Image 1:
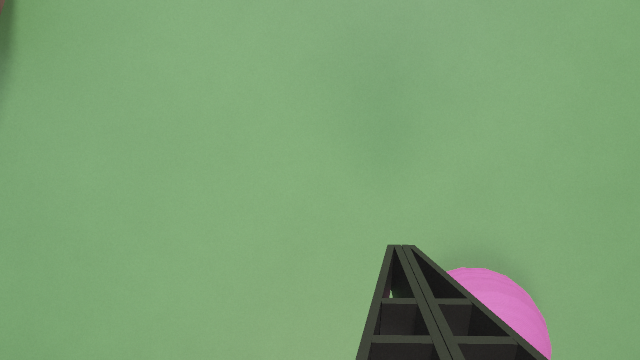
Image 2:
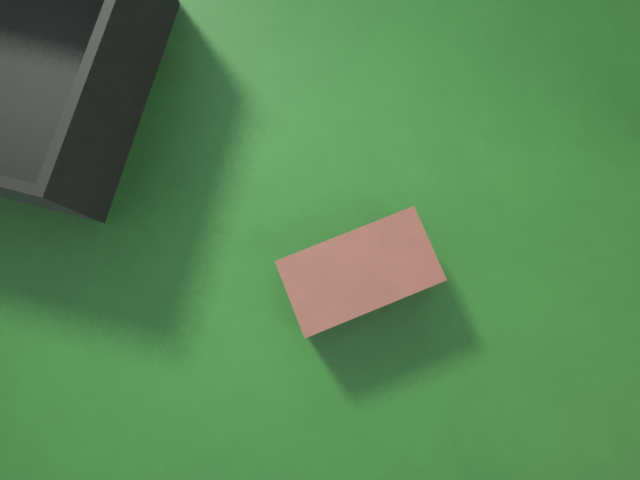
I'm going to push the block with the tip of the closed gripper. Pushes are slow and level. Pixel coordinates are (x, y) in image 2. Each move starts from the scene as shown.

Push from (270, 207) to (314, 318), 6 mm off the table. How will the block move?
It slides, and turns counterclockwise by about 55° (seen from above).

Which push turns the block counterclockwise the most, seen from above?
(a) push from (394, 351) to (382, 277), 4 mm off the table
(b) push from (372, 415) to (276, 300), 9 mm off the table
(a)

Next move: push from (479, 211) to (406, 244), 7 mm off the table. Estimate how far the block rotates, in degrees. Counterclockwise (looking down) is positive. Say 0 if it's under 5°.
0
